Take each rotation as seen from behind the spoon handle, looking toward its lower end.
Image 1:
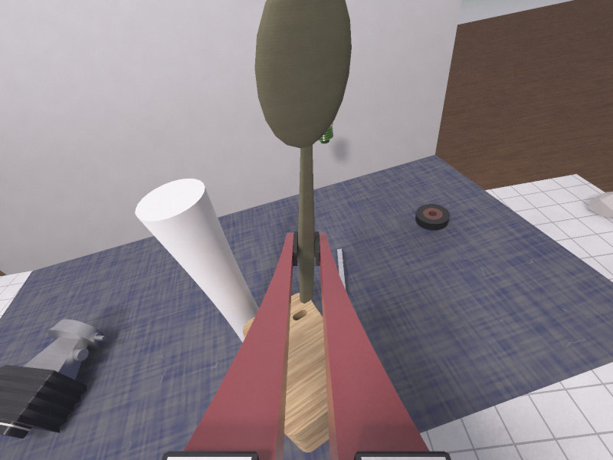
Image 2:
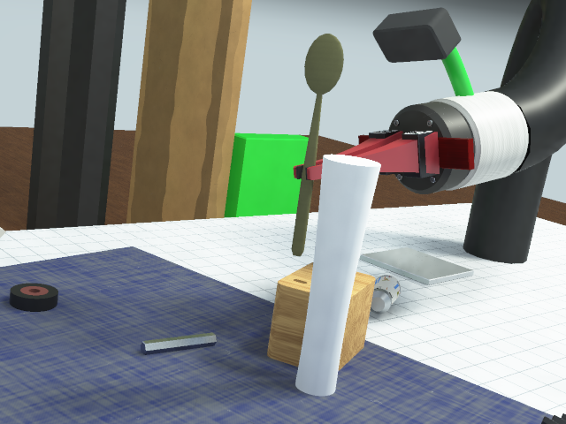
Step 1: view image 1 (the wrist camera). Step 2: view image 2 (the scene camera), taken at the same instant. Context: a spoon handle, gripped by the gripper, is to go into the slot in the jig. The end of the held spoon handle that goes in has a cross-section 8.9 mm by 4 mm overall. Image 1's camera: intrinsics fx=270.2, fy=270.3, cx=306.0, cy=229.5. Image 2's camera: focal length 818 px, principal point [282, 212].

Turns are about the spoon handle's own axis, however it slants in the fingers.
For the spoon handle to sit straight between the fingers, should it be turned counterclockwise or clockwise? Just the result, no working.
clockwise
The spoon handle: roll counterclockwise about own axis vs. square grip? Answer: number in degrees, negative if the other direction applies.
30
